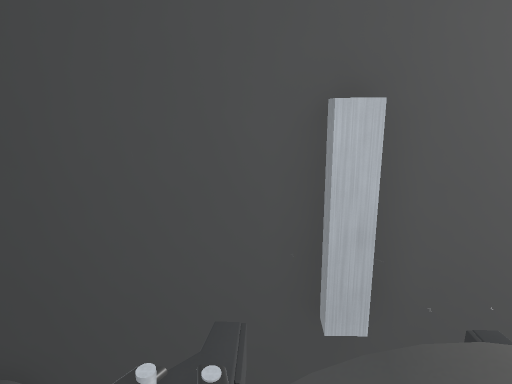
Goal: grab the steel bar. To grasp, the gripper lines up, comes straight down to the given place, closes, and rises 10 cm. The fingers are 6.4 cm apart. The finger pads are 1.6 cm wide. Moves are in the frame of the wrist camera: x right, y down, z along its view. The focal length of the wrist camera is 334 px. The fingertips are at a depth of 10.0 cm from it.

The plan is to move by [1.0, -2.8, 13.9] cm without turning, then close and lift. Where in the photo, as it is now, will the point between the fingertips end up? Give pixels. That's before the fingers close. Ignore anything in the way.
[310, 218]

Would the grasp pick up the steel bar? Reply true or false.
false
